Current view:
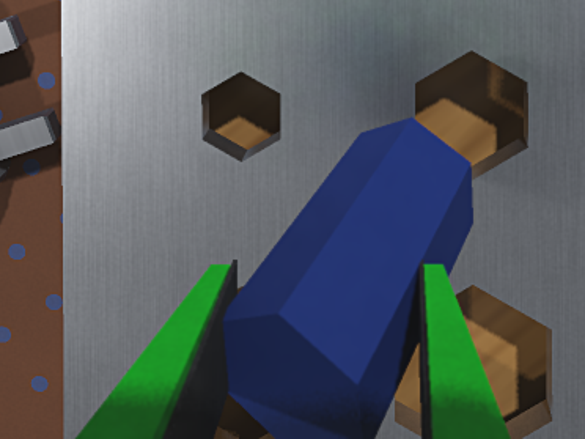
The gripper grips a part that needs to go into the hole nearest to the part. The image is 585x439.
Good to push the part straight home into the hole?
No. Tilt the part's rear end 27° right and 13° towards the camera, pivoting on its tip. Shift the part 11.2 mm right and 1.7 mm towards the camera. Then guide it straight in.
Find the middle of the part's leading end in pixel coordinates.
[415, 176]
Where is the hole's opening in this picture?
[471, 115]
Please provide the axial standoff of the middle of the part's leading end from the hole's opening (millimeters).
17.2 mm
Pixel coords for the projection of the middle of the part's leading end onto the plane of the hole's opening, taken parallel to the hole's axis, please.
[414, 132]
